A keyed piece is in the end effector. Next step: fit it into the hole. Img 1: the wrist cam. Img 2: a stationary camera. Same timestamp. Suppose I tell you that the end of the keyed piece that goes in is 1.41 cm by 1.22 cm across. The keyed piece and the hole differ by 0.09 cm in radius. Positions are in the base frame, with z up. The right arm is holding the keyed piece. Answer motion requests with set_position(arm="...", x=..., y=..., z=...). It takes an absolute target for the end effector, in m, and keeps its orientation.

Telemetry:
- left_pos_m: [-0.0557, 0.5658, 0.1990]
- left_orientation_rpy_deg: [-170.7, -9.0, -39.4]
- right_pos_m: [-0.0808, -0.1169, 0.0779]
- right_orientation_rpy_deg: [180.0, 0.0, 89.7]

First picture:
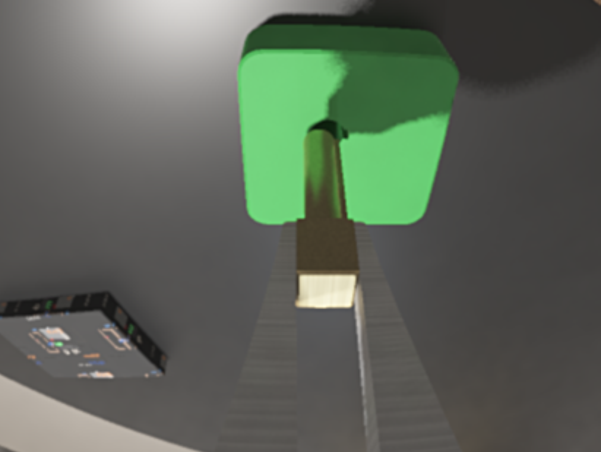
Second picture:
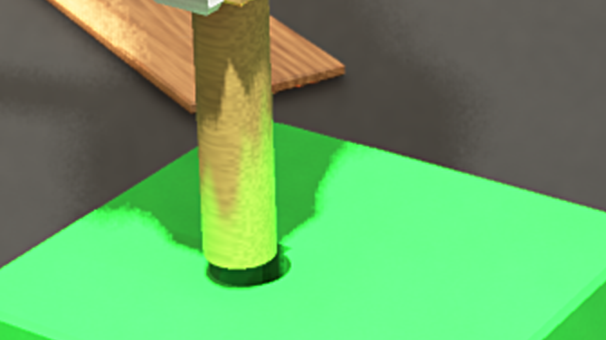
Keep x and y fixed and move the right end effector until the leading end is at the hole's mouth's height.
set_position(arm="right", x=-0.0808, y=-0.1169, z=0.0730)
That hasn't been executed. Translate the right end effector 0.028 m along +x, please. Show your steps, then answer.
Now at [-0.0808, -0.1169, 0.0779]
Move by [0.0280, 0.0000, 0.0000]
x: -0.0808 + 0.0280 = -0.0528
y: -0.1169 + 0.0000 = -0.1169
z: 0.0779 + 0.0000 = 0.0779
=> set_position(arm="right", x=-0.0528, y=-0.1169, z=0.0779)
